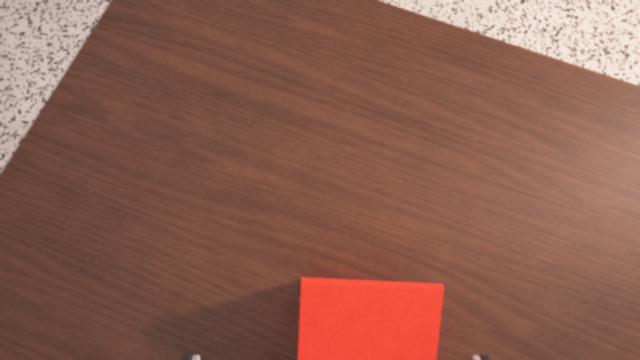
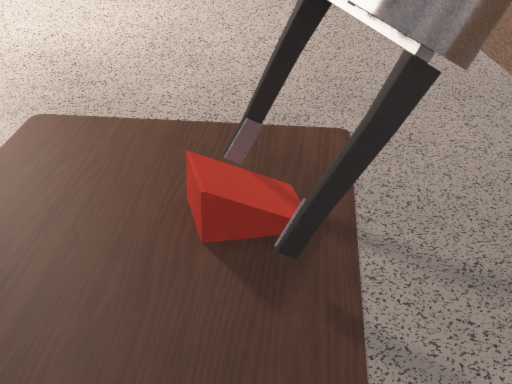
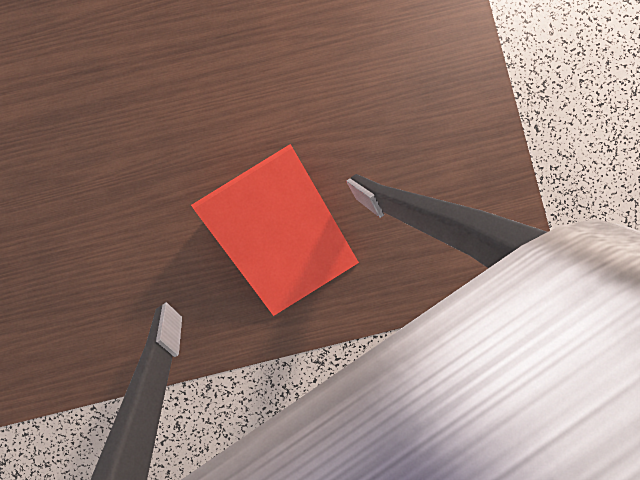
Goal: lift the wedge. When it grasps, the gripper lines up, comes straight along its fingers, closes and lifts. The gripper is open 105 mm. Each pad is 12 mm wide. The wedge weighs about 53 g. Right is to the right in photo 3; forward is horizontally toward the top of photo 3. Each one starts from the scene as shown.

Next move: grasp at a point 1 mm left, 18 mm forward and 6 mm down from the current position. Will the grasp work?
Yes.

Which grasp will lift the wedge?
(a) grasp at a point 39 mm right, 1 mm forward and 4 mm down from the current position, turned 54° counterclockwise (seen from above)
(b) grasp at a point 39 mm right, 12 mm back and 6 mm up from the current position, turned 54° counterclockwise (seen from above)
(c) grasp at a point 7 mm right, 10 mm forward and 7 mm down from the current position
(c)

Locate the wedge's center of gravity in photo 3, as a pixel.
(273, 221)

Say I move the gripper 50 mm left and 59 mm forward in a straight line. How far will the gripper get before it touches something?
All the way

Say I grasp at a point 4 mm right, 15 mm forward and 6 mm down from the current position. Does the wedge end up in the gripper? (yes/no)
yes

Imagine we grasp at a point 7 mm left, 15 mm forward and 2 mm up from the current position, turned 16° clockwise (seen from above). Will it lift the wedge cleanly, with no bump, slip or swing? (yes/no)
yes

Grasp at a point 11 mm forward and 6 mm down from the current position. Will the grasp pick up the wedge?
Yes
